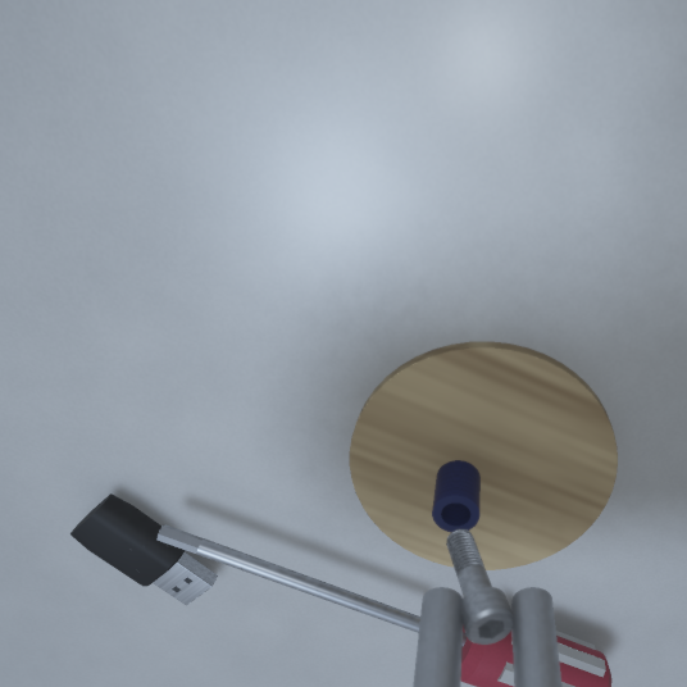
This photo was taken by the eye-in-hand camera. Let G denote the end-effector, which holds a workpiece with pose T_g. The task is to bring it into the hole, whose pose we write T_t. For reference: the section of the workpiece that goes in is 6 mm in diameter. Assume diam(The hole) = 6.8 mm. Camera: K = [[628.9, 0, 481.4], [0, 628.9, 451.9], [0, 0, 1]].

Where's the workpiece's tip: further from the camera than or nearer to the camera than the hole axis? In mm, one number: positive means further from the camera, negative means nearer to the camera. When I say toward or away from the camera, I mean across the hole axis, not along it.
-2
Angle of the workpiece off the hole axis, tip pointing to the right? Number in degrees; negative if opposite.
-16
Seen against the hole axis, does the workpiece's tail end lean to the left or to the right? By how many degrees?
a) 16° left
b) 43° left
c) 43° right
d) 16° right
d
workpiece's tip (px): (459, 539)
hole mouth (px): (455, 514)
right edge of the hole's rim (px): (470, 515)
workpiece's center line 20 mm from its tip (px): (484, 609)
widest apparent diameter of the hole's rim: 30 px
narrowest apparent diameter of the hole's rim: 23 px
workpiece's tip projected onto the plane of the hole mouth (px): (461, 507)
